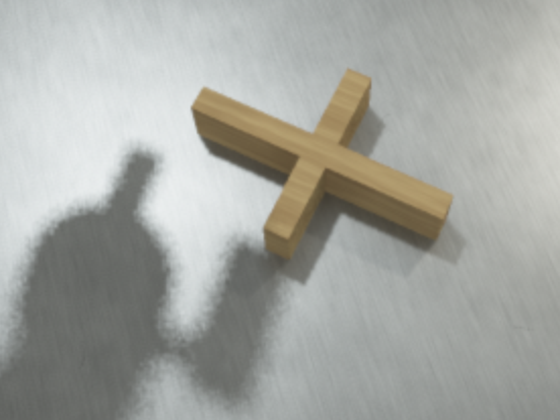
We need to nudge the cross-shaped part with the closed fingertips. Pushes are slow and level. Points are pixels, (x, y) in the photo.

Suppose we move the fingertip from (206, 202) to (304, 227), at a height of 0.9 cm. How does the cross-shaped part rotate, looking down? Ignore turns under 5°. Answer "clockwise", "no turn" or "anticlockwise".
anticlockwise
